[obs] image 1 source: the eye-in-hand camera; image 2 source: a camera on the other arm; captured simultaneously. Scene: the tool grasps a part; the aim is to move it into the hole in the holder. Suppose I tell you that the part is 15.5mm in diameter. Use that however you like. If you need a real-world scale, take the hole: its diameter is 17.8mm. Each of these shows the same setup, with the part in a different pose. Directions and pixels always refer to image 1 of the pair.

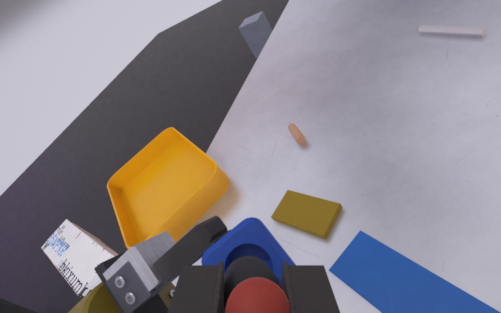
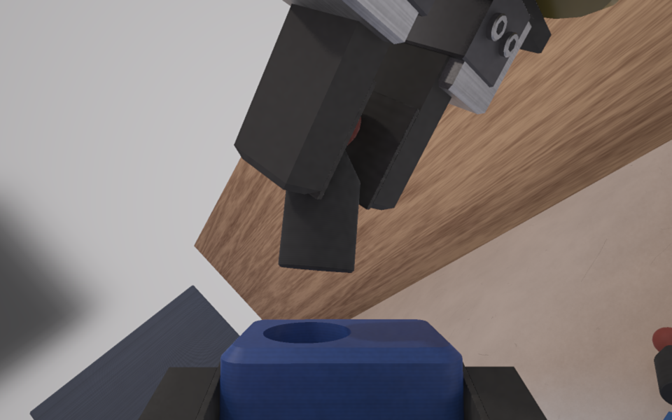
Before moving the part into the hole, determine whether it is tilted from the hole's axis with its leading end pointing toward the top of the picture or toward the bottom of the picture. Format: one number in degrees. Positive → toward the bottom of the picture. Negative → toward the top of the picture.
0
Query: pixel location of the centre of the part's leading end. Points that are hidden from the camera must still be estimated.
(248, 281)

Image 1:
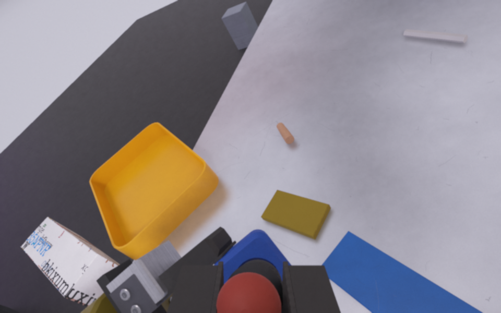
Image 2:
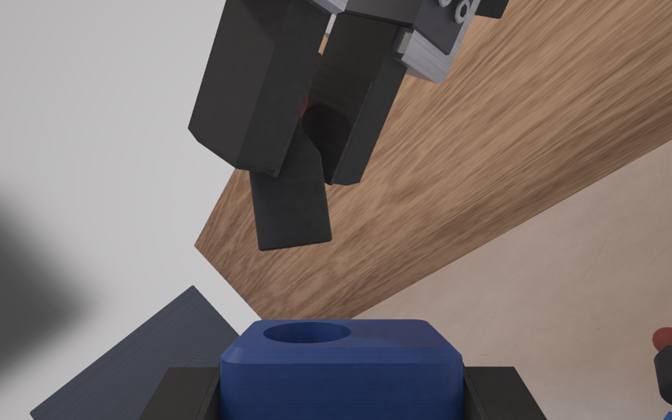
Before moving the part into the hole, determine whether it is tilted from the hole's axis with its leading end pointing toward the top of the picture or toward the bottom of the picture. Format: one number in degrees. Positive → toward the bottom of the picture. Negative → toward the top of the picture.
6
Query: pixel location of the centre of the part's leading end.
(258, 285)

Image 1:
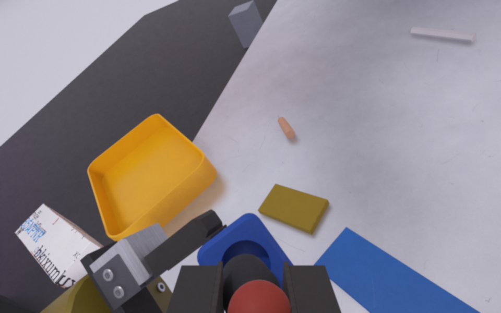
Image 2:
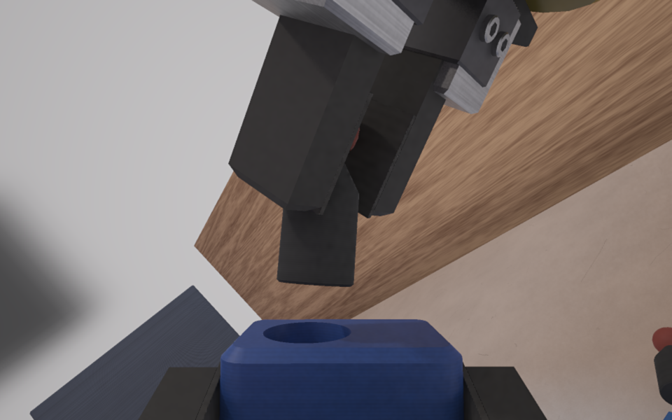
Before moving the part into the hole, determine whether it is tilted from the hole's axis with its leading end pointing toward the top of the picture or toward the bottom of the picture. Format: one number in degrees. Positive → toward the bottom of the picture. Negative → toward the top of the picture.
0
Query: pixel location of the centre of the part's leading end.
(245, 278)
